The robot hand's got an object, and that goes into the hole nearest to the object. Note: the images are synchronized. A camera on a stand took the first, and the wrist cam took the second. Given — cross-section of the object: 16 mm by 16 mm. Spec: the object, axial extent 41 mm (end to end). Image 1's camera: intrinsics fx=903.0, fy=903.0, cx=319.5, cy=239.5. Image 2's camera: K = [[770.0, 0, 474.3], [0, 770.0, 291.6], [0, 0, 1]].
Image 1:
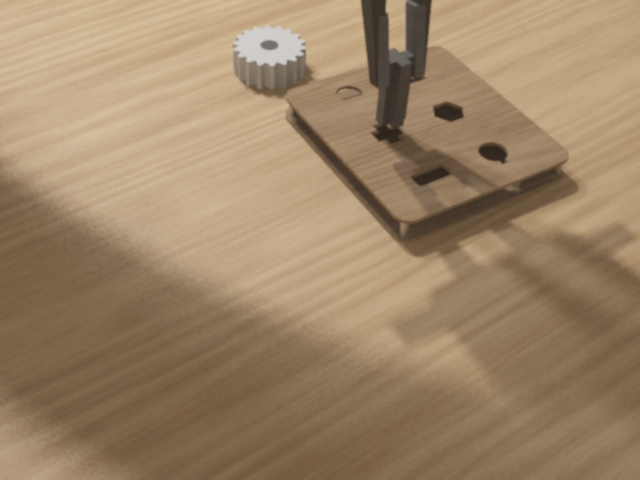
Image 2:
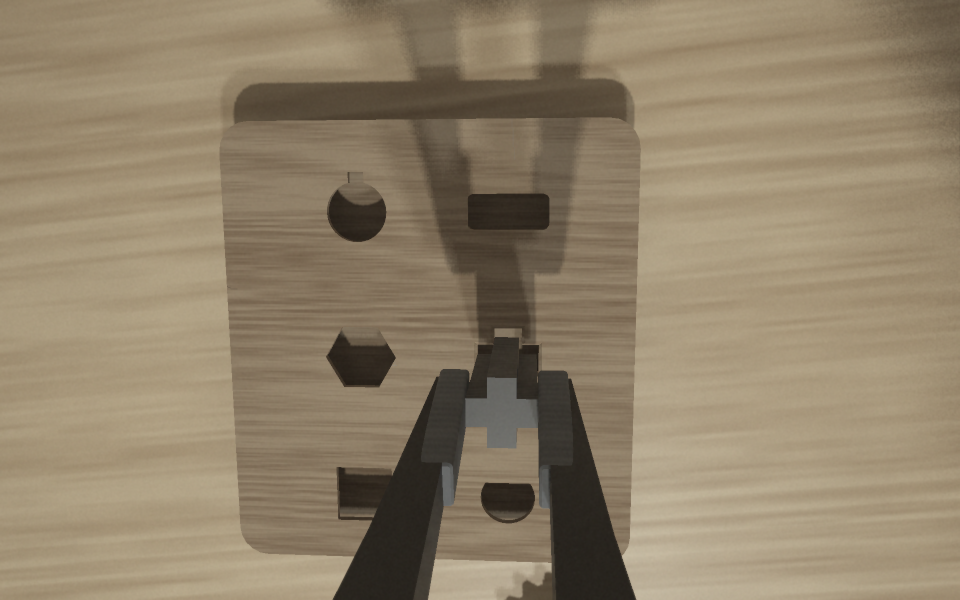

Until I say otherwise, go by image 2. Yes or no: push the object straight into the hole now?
Yes. It's lined up and straight, so push it straight in.
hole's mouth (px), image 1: (388, 132)
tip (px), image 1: (390, 119)
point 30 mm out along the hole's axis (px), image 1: (393, 88)
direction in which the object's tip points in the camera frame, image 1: [-0.04, 0.71, 0.70]
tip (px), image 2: (506, 366)
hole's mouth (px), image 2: (507, 359)
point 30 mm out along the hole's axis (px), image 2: (504, 388)
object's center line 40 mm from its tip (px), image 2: (501, 411)
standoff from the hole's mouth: 9.3 mm
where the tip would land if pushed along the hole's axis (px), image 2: (507, 357)
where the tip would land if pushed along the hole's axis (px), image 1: (388, 132)
